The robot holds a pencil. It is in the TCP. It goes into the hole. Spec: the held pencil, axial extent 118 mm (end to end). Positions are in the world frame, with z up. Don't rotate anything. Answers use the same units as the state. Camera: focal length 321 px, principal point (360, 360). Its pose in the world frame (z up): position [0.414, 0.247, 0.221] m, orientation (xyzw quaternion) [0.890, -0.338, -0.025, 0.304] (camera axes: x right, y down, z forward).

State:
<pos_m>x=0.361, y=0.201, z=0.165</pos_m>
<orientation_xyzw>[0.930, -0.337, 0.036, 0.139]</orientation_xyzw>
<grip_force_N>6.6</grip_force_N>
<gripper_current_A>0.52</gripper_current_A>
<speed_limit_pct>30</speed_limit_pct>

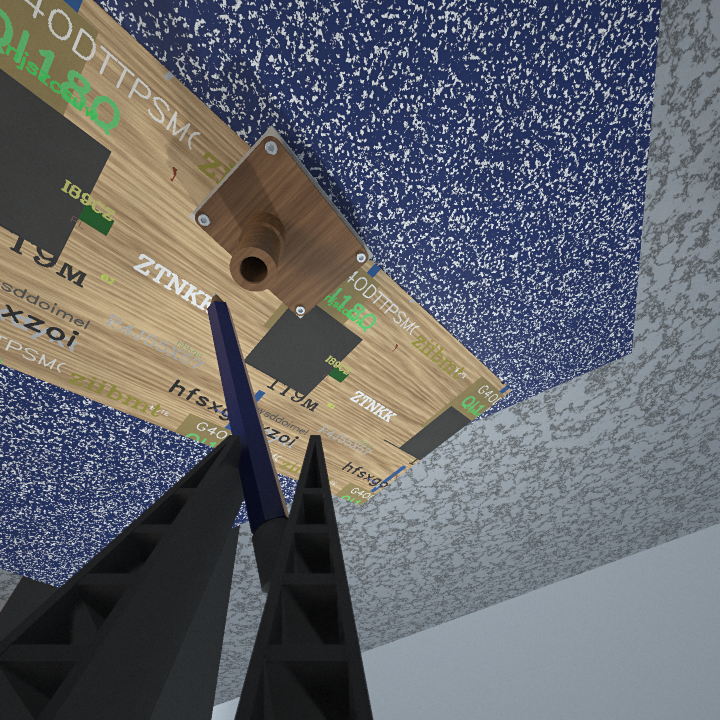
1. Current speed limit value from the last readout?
30%

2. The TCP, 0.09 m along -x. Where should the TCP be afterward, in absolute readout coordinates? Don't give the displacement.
x=0.271, y=0.201, z=0.165
